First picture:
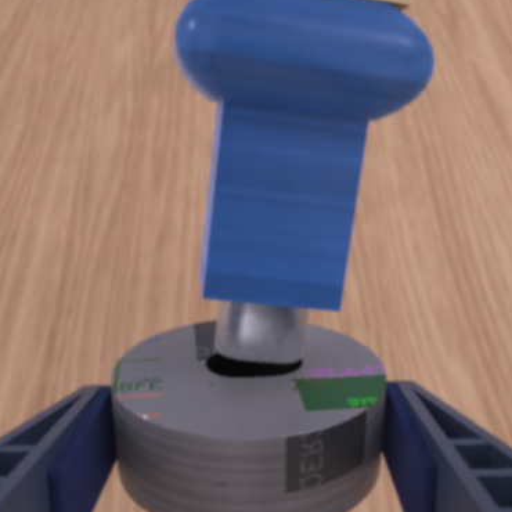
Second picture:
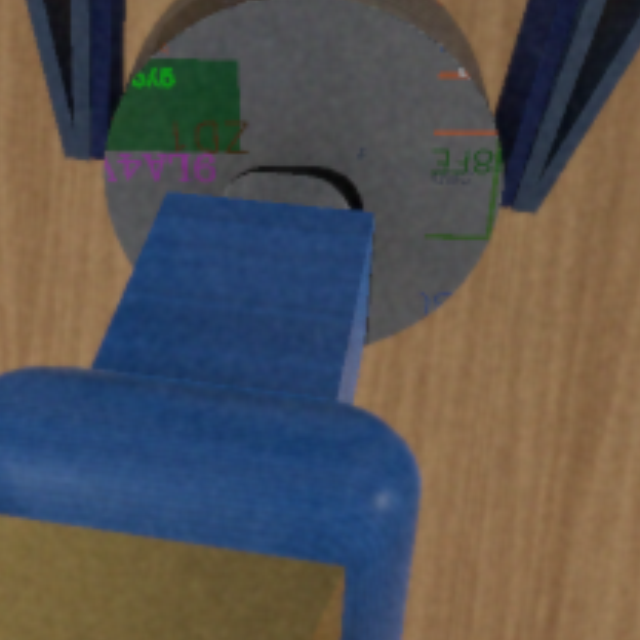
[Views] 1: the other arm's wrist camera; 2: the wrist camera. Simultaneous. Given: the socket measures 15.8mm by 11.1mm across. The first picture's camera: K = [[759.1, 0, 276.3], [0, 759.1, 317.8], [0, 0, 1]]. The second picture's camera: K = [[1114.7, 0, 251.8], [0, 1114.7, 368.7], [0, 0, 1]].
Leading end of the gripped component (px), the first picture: [258, 353]
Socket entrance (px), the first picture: [254, 362]
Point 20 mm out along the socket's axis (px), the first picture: [253, 243]
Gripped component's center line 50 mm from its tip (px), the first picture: [300, 22]
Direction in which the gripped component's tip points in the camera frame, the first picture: [-0.13, 0.96, 0.23]
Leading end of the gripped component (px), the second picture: [286, 209]
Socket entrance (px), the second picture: [291, 211]
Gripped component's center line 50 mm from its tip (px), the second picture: [173, 589]
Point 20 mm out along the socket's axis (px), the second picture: [285, 312]
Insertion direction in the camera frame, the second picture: [0.06, -0.60, 0.80]
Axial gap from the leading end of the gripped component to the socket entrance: 2 mm
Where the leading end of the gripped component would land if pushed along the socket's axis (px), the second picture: [286, 199]
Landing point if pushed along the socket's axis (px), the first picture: [258, 365]
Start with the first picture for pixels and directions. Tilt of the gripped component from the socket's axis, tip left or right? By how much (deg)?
Left, 7.1°
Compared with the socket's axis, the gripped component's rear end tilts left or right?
Right
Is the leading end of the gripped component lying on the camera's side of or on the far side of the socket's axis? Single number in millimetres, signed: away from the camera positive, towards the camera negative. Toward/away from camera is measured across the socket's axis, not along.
-1
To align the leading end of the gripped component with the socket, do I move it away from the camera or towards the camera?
Away
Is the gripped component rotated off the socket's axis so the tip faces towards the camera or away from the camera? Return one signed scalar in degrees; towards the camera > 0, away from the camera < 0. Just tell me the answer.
7.8
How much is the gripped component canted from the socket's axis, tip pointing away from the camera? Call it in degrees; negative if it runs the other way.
-7.8
